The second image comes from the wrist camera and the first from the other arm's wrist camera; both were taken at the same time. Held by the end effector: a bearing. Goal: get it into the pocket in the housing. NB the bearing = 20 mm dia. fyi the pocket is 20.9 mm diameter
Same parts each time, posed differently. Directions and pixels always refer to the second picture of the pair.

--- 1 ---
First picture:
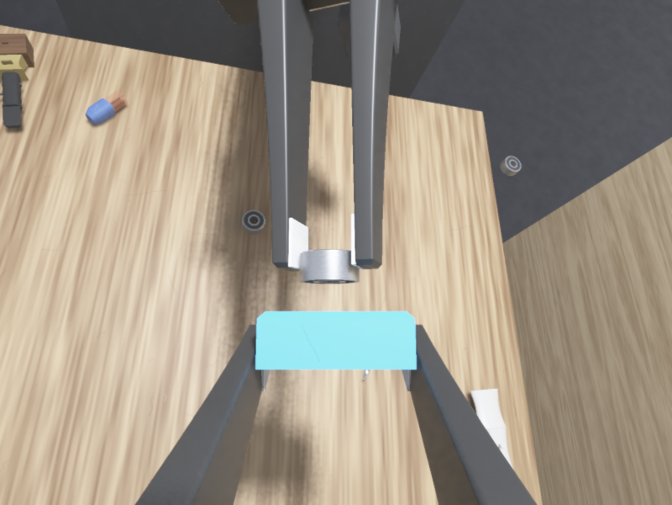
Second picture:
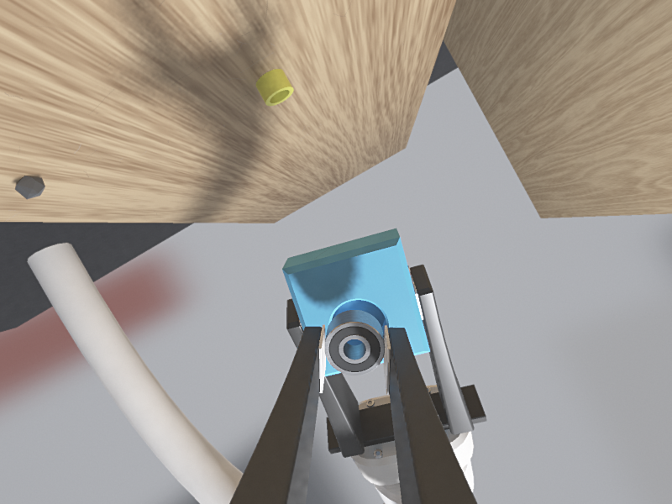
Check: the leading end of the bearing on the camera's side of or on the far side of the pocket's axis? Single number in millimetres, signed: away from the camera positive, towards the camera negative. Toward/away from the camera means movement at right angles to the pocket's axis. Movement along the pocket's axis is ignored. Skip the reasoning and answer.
-1.3

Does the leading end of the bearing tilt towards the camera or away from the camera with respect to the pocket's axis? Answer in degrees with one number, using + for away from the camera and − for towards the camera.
0.0

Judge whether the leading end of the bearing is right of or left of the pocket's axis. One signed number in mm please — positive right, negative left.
-1.5

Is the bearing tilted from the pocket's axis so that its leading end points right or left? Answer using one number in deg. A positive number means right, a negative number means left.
0.0

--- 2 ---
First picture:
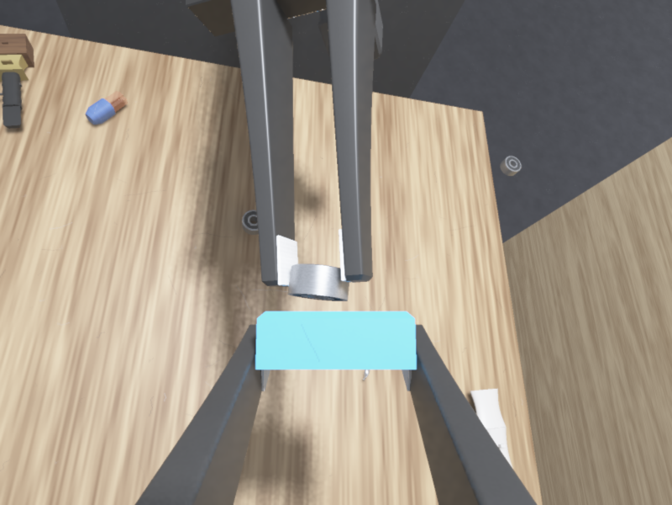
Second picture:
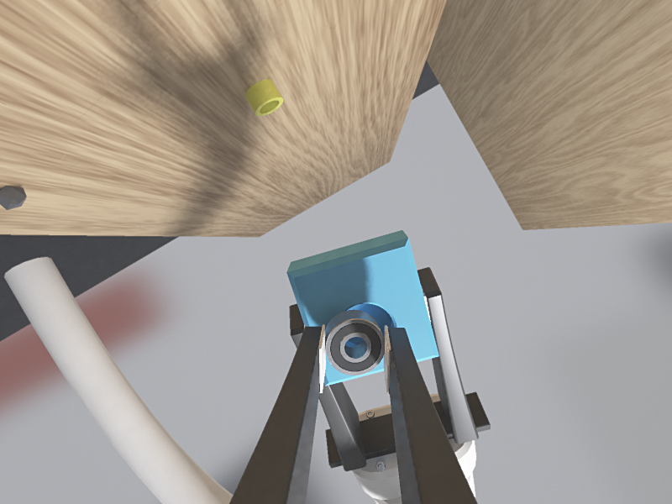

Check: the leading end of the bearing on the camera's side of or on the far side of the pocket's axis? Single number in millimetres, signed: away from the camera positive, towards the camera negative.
-0.6

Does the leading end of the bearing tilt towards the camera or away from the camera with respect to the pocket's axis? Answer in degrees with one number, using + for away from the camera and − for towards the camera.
+3.6

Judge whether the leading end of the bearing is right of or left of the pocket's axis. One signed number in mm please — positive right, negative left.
-5.1

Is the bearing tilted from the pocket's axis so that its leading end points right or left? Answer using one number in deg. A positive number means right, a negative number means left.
-5.4

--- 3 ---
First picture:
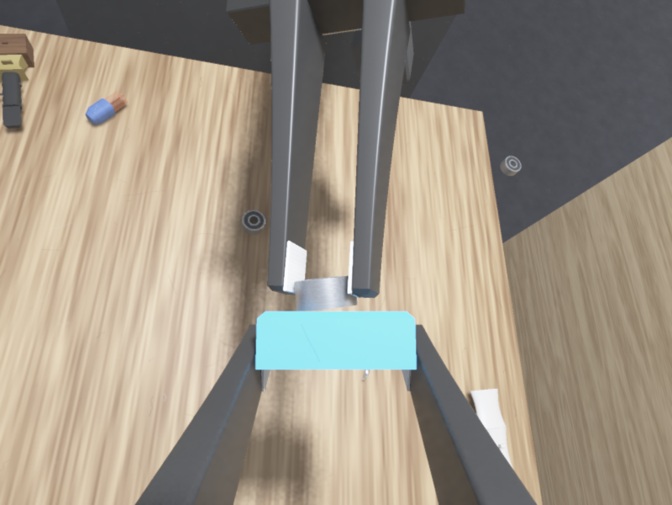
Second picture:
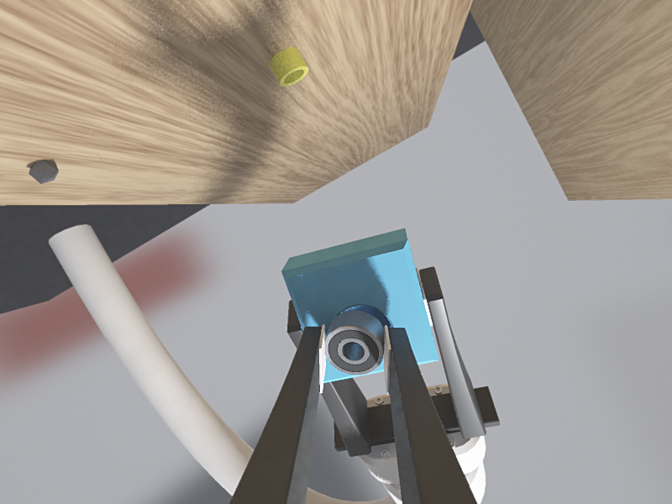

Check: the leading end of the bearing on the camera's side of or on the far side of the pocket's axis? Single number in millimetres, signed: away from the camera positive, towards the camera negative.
+0.2

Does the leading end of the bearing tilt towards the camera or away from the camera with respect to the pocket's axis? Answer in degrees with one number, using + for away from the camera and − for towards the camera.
-4.9

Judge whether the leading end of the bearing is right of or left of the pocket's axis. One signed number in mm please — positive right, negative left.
-1.8

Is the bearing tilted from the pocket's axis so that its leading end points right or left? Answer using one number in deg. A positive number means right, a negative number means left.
+4.3

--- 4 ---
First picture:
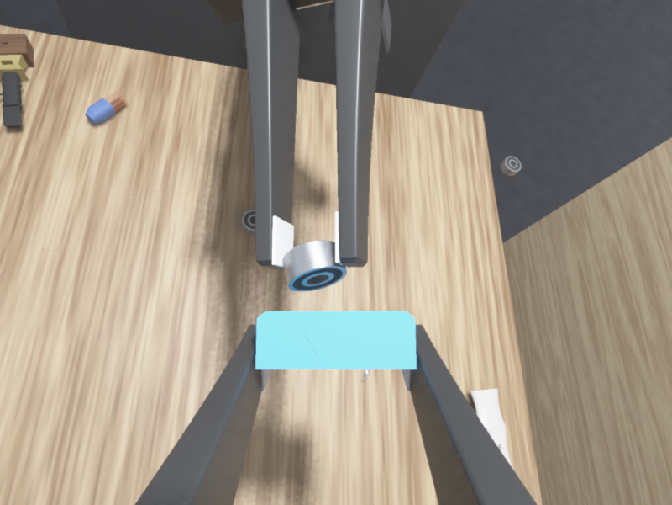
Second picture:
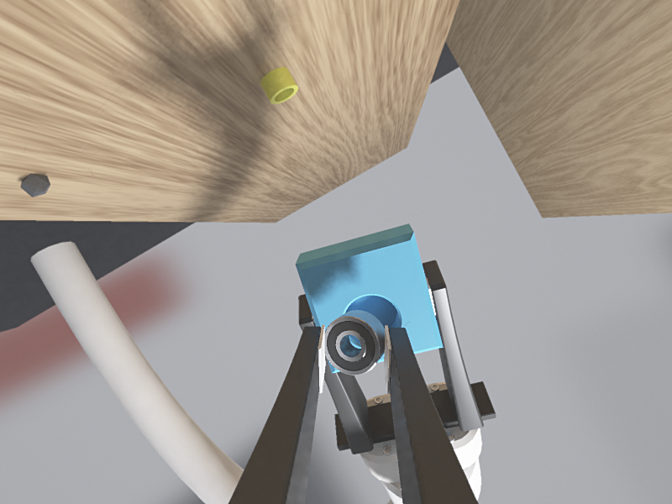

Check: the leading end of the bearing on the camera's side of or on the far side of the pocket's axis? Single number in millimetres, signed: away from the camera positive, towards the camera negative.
+0.9

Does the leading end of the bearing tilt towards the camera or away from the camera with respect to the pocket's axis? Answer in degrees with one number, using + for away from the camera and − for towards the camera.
+11.8

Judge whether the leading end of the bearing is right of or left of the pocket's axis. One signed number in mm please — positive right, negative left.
-4.8

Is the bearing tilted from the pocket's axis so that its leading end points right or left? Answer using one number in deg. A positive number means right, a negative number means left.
+17.9
